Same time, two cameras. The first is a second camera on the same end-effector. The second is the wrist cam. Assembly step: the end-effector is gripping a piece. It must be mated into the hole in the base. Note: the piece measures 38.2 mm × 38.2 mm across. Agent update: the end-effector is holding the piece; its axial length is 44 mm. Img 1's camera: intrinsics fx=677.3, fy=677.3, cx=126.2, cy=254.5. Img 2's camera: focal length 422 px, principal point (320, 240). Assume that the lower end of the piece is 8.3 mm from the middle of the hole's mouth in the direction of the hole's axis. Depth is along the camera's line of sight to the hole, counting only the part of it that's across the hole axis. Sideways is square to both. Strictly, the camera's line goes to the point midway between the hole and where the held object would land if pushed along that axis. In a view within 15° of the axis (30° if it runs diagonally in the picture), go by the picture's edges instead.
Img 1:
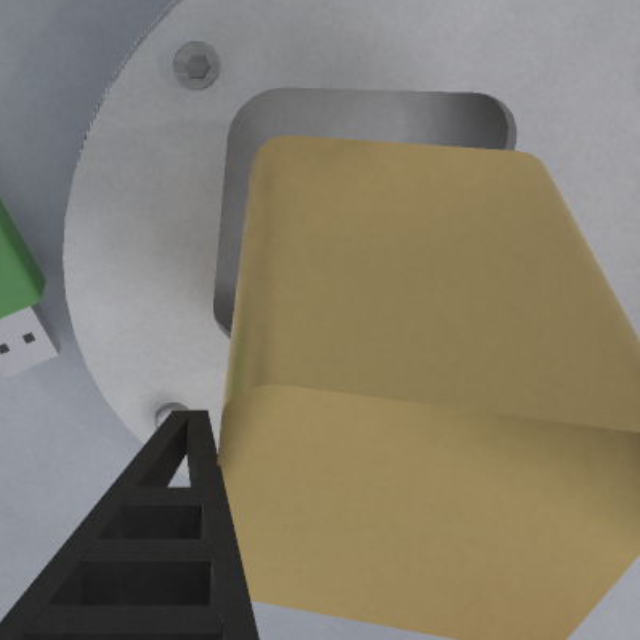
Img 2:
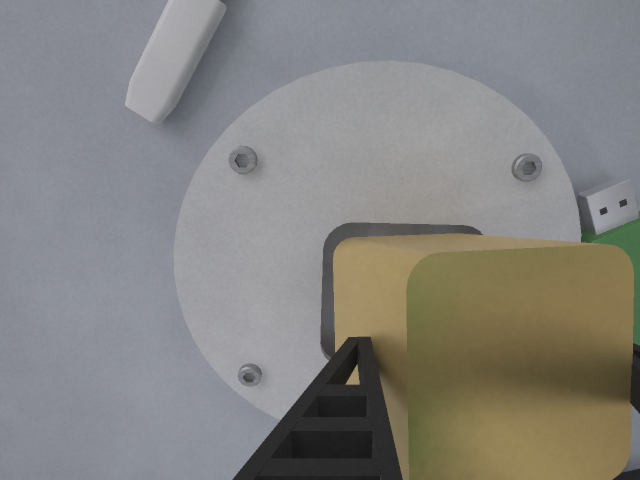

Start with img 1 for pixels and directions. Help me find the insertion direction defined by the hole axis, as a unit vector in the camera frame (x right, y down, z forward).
[0.00, -0.39, 0.92]
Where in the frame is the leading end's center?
(373, 257)
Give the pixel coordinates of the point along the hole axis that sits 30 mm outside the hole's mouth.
(436, 320)
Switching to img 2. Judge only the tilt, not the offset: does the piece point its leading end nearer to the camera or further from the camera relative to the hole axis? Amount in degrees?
9.7 deg further
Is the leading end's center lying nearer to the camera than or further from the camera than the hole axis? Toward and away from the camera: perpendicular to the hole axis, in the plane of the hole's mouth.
nearer
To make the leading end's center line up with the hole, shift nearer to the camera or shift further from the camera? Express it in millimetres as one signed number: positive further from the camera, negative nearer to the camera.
1.2
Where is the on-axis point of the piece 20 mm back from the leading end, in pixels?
(446, 331)
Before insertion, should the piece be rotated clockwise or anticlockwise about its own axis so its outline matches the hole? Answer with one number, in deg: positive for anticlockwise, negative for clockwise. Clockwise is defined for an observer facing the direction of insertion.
-1.5
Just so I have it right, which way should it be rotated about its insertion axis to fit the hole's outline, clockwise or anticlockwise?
Clockwise
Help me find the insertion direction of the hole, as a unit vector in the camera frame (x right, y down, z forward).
[0.00, -0.32, 0.95]
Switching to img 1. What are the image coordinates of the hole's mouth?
(356, 229)
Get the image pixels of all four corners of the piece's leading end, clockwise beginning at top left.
(254, 132), (561, 154), (473, 363), (234, 333)
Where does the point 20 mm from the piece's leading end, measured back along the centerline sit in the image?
(385, 355)
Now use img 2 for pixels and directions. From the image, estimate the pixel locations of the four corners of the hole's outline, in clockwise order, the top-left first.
(323, 221), (493, 225), (469, 369), (319, 366)
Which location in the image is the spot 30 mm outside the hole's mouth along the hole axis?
(428, 366)
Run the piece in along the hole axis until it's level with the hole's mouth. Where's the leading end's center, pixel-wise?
(401, 296)
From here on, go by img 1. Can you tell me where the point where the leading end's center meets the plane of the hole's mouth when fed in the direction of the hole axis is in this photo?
(355, 237)
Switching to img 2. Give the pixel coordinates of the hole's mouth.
(401, 300)
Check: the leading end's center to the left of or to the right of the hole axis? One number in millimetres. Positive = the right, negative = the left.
0.5
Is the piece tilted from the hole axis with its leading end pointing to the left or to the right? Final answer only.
left
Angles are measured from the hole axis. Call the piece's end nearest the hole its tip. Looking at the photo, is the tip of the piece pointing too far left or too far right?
It's pointing too far left.
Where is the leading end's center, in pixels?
(407, 310)
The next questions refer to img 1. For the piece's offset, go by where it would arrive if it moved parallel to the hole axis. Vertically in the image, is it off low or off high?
Low
